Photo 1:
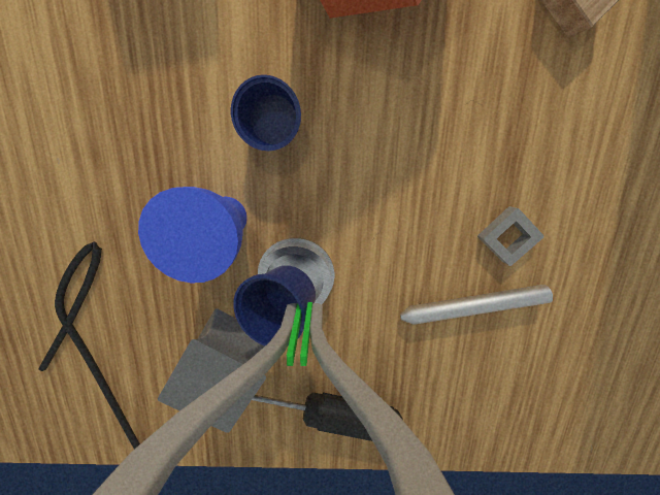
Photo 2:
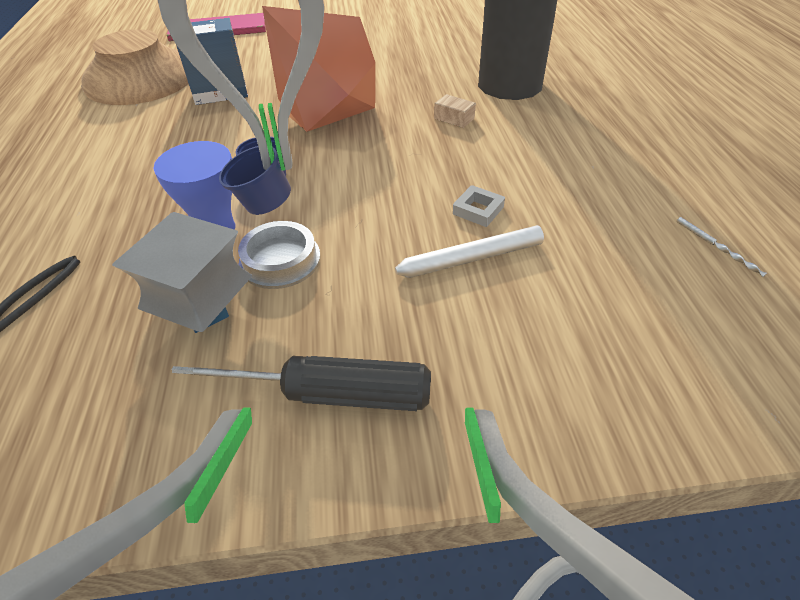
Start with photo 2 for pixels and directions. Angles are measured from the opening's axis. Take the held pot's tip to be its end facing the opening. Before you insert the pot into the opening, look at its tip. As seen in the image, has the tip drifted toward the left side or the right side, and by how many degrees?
The right side, 17 degrees
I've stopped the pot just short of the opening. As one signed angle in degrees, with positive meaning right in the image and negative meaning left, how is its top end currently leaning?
-17°
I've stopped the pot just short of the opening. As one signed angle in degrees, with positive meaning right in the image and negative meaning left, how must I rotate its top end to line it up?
17°
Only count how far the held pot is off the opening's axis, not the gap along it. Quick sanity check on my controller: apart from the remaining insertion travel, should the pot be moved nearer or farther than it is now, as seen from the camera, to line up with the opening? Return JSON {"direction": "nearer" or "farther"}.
{"direction": "nearer"}
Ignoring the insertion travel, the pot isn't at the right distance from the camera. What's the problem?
It's too far from the camera.
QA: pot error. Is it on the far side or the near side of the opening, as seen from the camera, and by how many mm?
Far side, 6.4 mm
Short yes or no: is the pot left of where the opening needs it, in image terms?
No
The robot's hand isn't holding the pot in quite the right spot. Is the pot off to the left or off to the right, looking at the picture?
It's off to the right.
